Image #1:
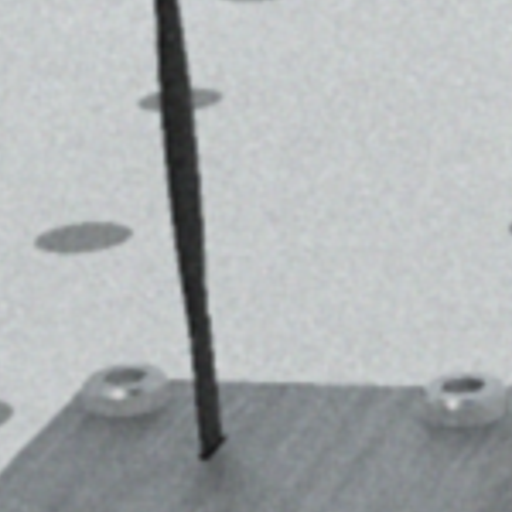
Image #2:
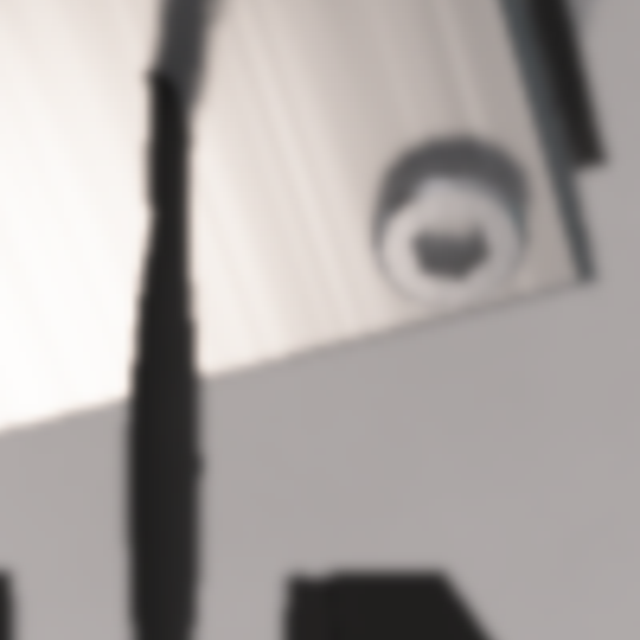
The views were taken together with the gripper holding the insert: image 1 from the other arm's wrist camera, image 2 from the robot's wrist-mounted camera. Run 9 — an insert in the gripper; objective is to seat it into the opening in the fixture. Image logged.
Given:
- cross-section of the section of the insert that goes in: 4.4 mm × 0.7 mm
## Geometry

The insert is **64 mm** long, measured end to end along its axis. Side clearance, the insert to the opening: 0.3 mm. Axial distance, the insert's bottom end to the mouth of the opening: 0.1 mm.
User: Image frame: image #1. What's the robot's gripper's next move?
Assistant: Twist the insert 3° clockwise, as seen from its rear end. Then guide it straight in.
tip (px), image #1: (209, 446)
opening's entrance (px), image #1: (211, 448)
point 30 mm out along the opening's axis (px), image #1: (173, 58)
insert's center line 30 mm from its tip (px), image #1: (171, 56)
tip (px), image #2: (173, 117)
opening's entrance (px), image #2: (171, 115)
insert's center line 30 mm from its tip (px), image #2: (162, 582)
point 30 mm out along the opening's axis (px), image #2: (159, 579)
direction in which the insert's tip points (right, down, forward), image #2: [0.03, -0.57, 0.82]
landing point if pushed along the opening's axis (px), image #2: (173, 115)
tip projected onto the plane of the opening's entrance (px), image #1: (210, 447)
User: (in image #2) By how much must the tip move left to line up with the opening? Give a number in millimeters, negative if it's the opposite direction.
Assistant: 0
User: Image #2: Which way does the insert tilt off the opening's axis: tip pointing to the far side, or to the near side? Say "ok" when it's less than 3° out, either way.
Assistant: ok
